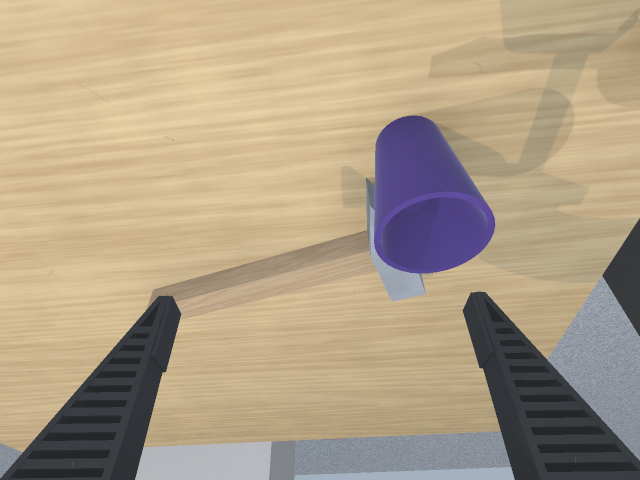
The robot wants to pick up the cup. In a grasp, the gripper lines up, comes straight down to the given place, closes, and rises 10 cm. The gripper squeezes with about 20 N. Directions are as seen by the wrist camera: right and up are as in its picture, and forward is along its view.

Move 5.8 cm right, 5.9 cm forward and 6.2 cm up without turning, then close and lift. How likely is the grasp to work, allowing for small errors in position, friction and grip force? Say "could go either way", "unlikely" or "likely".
unlikely

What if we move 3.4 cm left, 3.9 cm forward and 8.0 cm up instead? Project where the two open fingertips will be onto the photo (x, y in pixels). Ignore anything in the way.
(131, 111) and (356, 108)

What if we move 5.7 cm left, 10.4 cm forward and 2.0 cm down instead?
(144, 310) and (309, 308)

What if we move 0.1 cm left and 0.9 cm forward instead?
(184, 300) and (454, 297)

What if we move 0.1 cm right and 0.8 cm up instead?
(179, 283) and (468, 279)
